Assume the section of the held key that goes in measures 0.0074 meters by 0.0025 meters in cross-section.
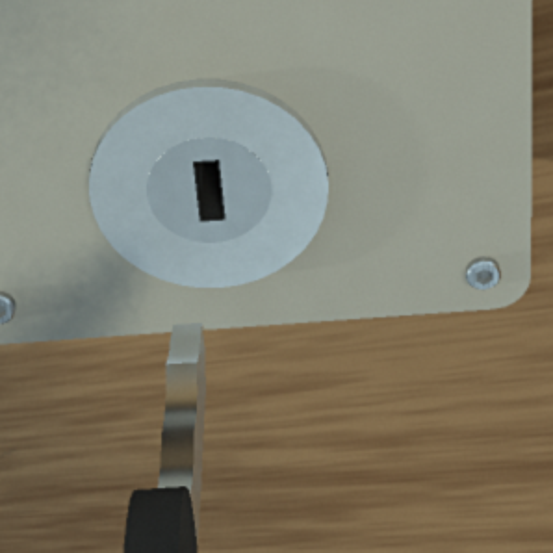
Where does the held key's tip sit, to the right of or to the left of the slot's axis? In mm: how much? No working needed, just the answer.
1.2 mm left
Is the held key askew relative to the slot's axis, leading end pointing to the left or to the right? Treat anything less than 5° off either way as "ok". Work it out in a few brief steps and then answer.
Leading end at (188, 333)
20 mm back along its center line: (178, 489)
If it were straight, that would be at (178, 493)
The difference has a component of 0.4 px to the left
At about 13.14 px/mm, that's 0.4 / 13.14 = 0.0 mm
Its back end leans asin(0.0 / 20) = 0° that way
=> ok
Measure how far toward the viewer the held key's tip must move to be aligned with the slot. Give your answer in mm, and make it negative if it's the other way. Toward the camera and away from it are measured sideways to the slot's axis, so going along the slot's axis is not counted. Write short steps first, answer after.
Leading end at (188, 333), slot at (209, 190)
Gap along the axis ≈ 35.2 mm
Pushed straight in, it lands at (201, 129)
Its miss has a component of 60.9 px toward the viewer
Scale that way ≈ 8.02 px/mm
Offset = 60.9 / 8.02 = 7.6 mm
=> -7.6
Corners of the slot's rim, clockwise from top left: (192, 161), (219, 159), (225, 219), (199, 221)
